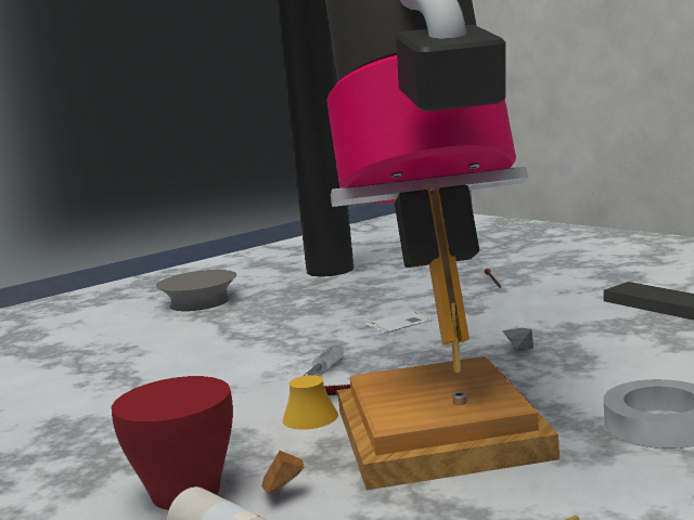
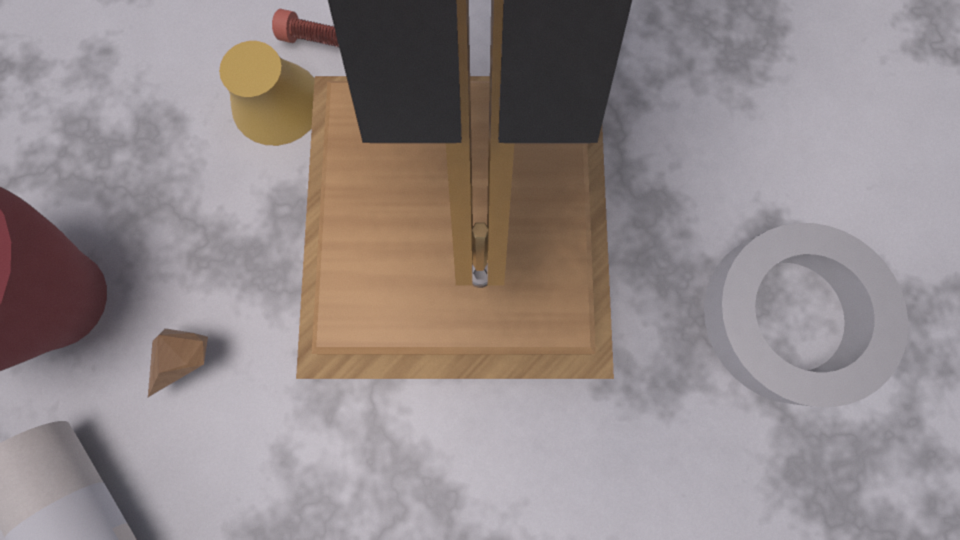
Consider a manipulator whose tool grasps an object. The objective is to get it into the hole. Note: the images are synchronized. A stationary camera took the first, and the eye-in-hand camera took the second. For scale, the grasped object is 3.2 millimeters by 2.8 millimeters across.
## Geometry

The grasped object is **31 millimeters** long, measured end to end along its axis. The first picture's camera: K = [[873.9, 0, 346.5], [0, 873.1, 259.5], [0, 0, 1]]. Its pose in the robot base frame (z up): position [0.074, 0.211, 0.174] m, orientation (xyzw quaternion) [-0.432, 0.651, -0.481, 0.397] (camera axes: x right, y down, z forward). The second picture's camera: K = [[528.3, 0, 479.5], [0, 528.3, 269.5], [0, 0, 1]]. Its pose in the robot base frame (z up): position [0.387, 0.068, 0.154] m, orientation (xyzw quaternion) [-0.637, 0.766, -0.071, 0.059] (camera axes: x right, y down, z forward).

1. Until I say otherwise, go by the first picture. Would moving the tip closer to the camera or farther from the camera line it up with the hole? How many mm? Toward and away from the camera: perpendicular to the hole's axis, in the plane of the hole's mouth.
0 mm

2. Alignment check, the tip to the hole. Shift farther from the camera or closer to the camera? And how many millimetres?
0 mm

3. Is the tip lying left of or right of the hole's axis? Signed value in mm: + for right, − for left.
0

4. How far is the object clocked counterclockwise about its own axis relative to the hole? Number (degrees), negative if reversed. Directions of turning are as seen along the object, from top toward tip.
0
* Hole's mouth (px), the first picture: [459, 394]
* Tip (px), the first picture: [457, 371]
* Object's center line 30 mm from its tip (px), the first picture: [452, 306]
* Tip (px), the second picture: [479, 264]
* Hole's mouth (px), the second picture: [480, 273]
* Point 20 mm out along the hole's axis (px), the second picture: [480, 256]
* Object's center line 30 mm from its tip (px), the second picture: [480, 232]
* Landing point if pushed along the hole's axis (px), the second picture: [479, 273]
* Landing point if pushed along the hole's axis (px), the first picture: [459, 394]
